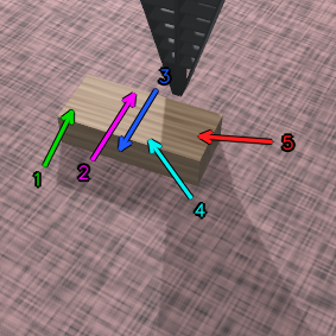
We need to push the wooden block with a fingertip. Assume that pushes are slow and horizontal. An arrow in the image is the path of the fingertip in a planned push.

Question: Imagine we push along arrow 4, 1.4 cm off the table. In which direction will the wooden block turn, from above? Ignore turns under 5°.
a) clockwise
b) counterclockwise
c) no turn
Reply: b
